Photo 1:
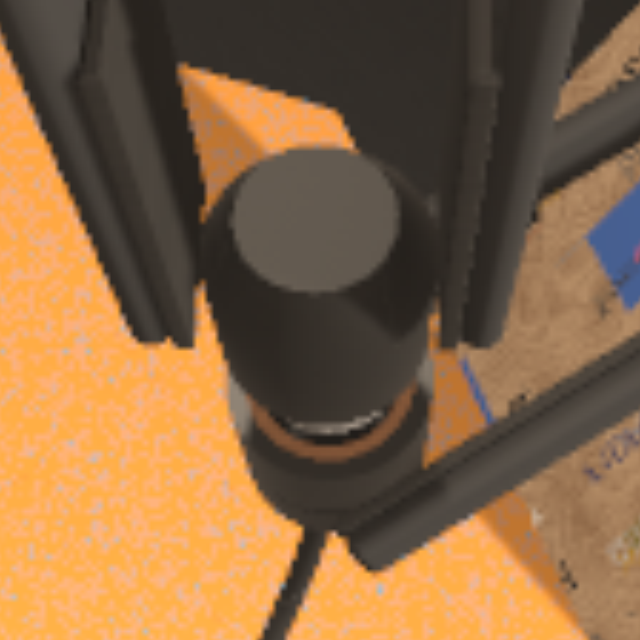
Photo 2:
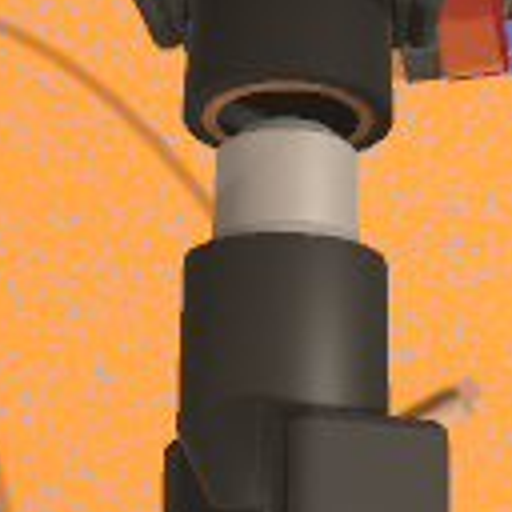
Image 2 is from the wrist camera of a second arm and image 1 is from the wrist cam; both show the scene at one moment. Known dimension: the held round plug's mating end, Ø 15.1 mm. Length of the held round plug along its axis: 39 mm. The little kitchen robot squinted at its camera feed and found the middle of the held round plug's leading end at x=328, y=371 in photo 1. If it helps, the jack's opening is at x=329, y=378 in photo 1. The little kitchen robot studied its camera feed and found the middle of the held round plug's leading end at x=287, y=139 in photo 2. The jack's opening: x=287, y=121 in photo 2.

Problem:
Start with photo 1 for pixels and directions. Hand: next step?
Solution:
It's lined up and straight, so push it straight in.
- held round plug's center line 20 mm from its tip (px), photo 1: x=322, y=302
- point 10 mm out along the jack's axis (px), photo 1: x=326, y=346
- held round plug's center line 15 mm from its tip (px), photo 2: x=285, y=274
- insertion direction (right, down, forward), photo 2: [0.00, -0.94, 0.34]
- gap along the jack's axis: 0.002 m
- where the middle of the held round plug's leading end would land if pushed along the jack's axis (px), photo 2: x=287, y=121
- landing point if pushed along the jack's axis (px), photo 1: x=329, y=378
